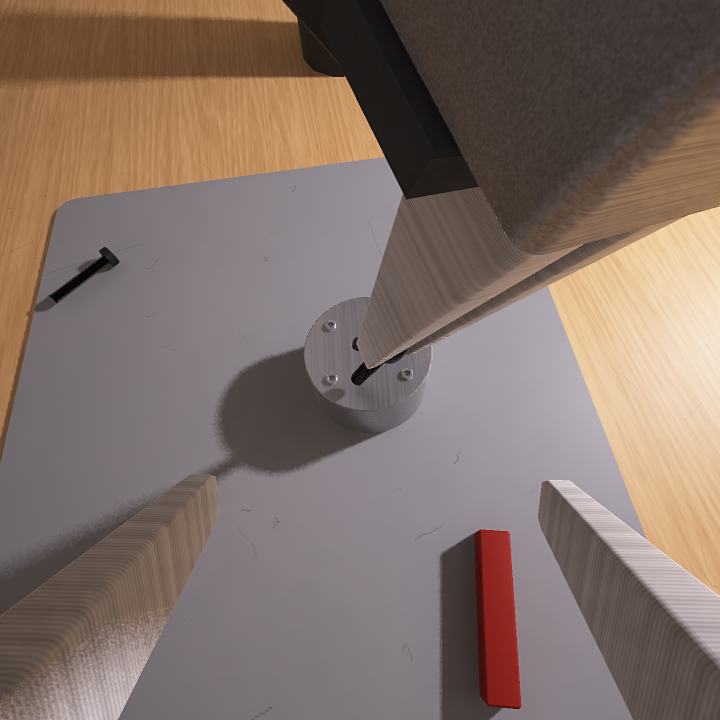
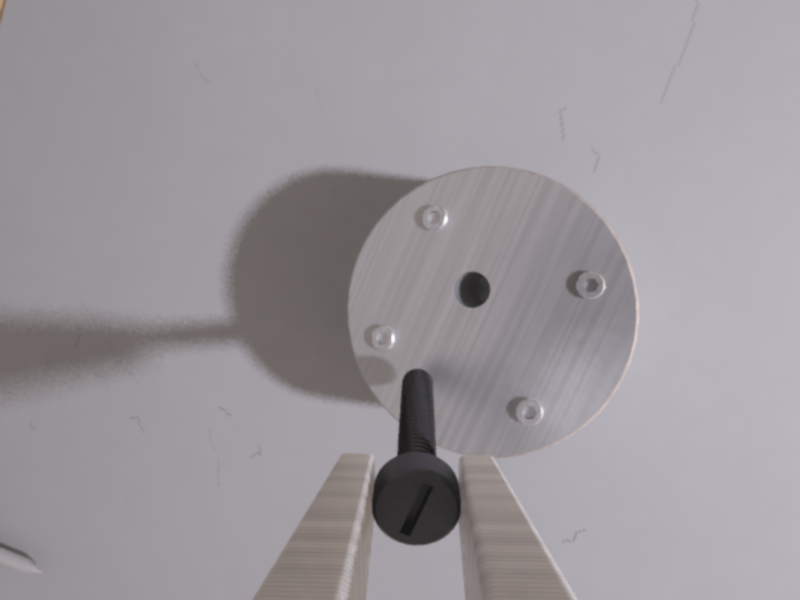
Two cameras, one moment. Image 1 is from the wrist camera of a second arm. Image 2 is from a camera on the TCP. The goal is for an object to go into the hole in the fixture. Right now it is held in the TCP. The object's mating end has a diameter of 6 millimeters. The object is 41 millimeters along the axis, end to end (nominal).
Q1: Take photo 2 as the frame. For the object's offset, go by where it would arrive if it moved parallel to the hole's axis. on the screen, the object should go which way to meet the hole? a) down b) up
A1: b

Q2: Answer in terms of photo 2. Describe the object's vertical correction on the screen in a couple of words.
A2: Move it up

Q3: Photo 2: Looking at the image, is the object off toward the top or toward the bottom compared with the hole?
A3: It's off toward the bottom of the image.

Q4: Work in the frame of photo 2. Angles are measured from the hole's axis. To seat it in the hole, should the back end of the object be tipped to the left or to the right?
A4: left

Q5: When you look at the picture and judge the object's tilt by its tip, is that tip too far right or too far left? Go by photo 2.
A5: The tip is too far left.

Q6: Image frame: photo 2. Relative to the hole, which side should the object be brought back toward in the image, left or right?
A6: Right

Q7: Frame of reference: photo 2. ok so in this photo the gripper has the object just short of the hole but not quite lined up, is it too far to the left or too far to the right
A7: too far to the left

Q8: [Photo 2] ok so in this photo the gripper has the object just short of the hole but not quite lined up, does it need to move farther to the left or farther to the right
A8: farther to the right

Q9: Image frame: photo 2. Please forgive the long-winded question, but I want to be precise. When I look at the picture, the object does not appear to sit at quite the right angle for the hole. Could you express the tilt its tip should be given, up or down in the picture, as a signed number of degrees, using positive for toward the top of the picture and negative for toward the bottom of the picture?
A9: -14°
